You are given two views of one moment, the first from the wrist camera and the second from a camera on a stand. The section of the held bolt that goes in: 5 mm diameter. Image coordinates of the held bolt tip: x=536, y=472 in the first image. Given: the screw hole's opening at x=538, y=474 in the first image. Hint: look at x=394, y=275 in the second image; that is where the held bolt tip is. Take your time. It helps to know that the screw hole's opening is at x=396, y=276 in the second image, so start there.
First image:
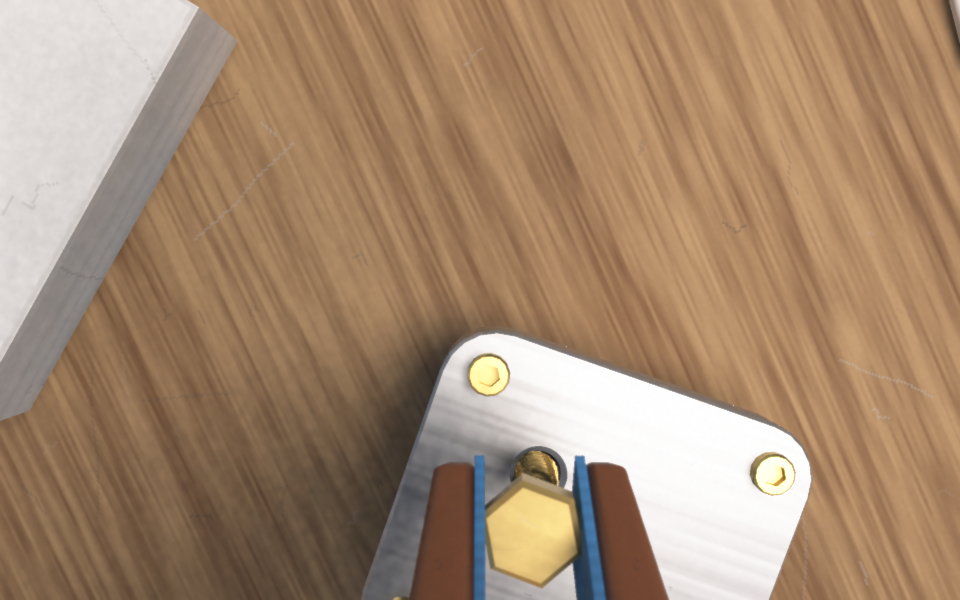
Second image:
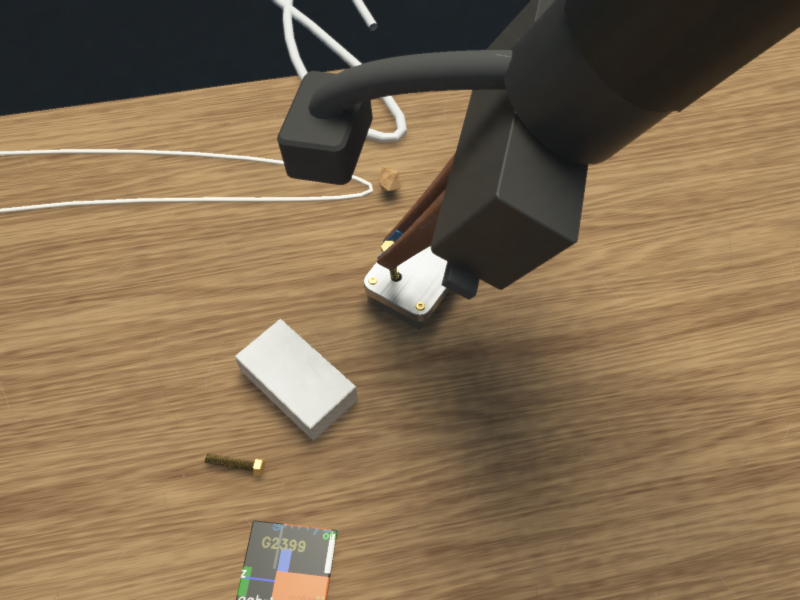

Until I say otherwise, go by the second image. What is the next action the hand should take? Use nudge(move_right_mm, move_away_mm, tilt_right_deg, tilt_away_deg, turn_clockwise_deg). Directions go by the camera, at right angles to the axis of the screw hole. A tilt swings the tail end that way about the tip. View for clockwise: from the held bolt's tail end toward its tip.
nudge(0.8, 0.2, 6, 3, 0)
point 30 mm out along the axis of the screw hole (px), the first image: x=563, y=568
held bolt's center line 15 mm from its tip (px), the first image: x=534, y=499
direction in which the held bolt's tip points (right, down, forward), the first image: [0.08, 0.02, 1.00]
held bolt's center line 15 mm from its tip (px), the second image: x=391, y=261
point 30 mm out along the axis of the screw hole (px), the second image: x=395, y=244
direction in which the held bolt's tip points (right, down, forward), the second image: [0.10, 0.48, 0.87]
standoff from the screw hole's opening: 2 mm
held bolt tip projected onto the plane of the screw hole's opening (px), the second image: x=394, y=277
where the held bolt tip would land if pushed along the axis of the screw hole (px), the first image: x=535, y=468
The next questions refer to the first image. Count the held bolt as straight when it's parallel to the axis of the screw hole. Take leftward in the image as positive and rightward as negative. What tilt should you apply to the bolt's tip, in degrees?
4°
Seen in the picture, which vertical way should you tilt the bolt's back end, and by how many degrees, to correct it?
Down, 5°
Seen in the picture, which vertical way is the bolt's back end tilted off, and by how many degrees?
Up, 5°
